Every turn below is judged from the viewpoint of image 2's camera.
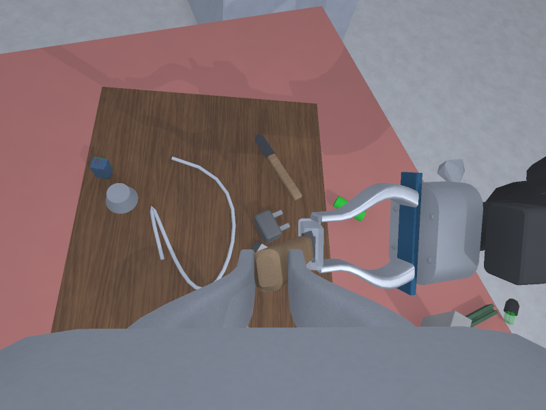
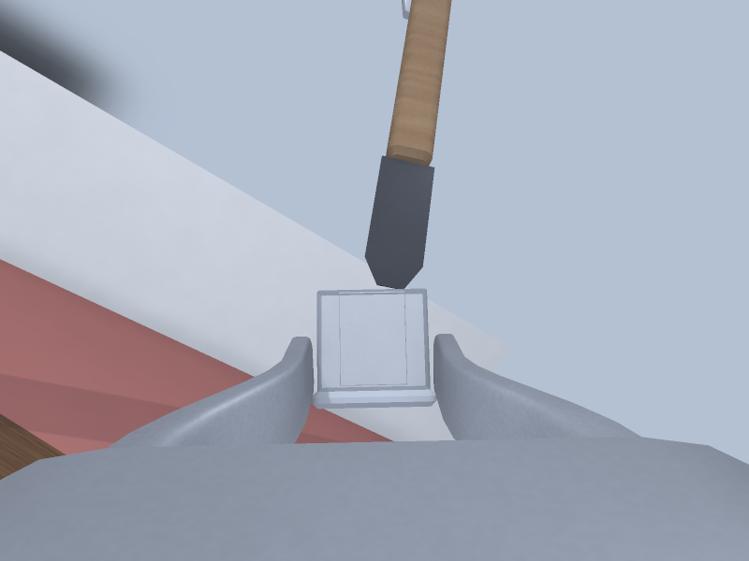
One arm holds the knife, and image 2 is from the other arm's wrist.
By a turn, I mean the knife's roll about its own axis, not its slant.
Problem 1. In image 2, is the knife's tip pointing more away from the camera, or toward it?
toward
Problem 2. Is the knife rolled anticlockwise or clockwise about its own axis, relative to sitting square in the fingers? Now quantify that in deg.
7° clockwise
